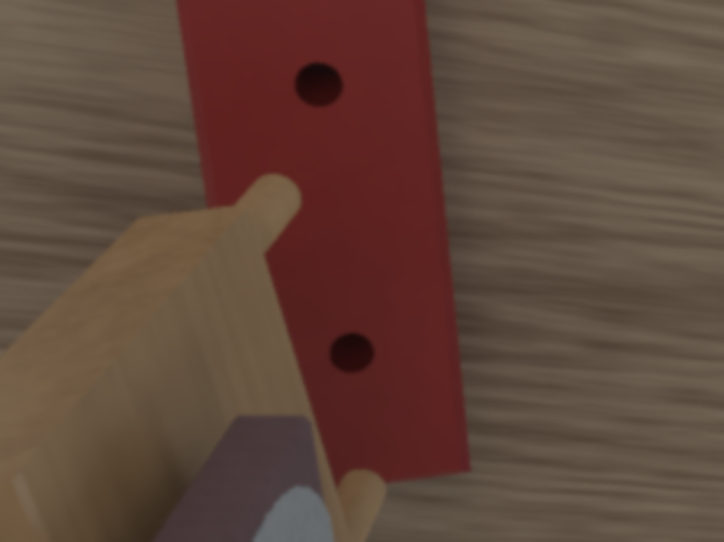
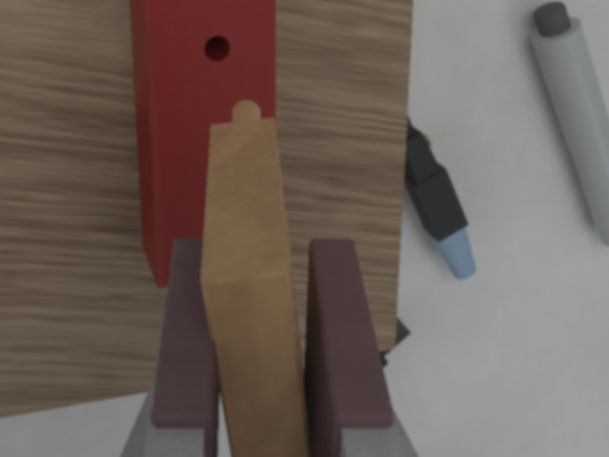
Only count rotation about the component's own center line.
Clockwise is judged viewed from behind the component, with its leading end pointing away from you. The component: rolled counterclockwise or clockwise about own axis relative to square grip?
counterclockwise
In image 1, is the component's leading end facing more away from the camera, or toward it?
away
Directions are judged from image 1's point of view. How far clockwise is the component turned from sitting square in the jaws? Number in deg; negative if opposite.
-7
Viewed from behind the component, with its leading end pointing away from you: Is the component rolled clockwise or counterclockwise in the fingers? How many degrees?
7° counterclockwise
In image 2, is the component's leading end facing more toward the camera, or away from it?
away
